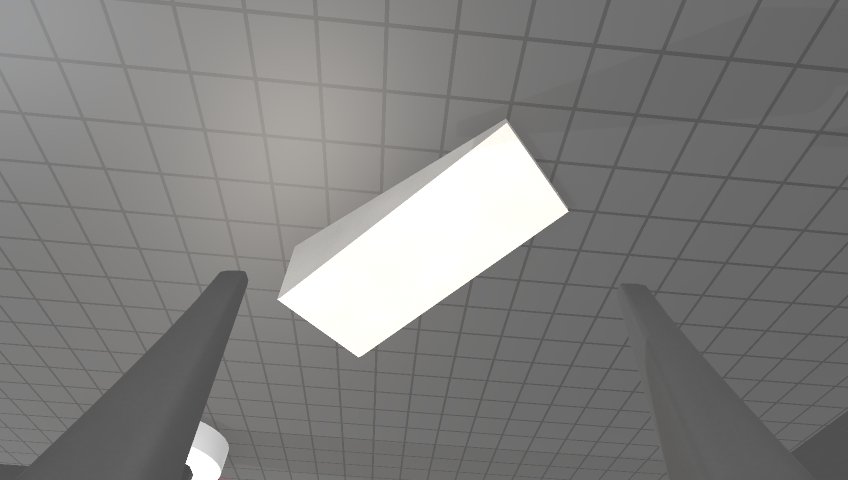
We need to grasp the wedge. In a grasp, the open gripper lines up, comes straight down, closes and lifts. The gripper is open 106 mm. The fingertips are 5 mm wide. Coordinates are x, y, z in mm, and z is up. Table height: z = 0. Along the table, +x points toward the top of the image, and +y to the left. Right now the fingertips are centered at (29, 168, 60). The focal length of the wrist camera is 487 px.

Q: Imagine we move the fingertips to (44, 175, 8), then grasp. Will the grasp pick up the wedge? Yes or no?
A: No

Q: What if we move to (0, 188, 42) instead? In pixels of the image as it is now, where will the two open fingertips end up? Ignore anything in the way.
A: (227, 292) and (526, 302)

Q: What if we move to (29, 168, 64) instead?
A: (241, 288) and (622, 301)

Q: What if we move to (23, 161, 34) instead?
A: (296, 233) and (615, 243)

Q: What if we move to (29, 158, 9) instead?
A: (318, 175) and (611, 183)

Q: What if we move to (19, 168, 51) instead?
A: (263, 277) and (602, 288)

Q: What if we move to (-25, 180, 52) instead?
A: (257, 358) and (541, 368)

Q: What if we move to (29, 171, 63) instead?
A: (233, 285) and (612, 298)
